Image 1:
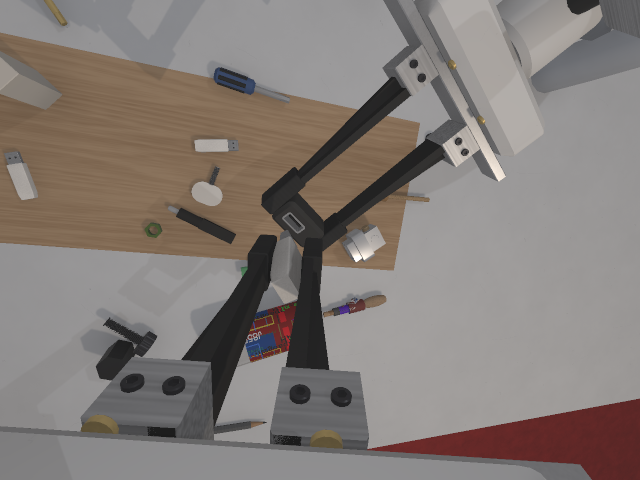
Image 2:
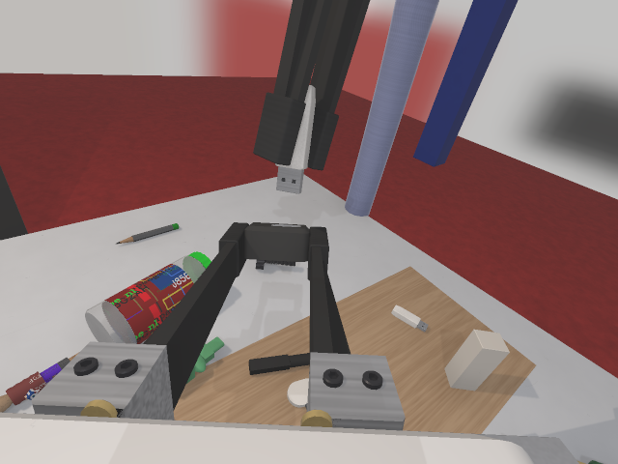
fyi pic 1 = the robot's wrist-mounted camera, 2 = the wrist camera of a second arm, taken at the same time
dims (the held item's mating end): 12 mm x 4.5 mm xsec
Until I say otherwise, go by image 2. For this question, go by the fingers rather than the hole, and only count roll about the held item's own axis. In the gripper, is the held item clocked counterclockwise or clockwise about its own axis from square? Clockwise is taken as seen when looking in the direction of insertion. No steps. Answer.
Counterclockwise
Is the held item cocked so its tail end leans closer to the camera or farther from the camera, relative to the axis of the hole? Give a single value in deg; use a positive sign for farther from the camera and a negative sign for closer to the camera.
-9.0
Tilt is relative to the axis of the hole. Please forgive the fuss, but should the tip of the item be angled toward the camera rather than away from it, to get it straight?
Yes
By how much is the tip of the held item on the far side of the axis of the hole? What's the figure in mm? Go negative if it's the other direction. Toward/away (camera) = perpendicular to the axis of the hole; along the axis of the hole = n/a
1.4
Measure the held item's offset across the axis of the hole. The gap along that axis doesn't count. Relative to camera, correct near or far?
Near
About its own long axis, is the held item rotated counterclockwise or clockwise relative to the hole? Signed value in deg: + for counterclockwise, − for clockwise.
-14.2
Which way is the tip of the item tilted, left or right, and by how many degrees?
Left, 3.7 degrees
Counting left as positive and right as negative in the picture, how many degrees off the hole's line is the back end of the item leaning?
-3.7°
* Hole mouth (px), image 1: (293, 223)
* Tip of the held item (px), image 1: (289, 239)
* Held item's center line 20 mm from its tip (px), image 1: (288, 257)
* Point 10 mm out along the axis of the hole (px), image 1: (292, 232)
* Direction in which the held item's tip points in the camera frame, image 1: [-0.06, -0.43, 0.90]
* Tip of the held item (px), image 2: (288, 191)
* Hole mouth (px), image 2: (286, 225)
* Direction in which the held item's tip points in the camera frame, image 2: [-0.13, 0.95, 0.30]
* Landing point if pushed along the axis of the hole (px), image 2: (287, 225)
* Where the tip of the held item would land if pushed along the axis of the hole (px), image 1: (291, 223)
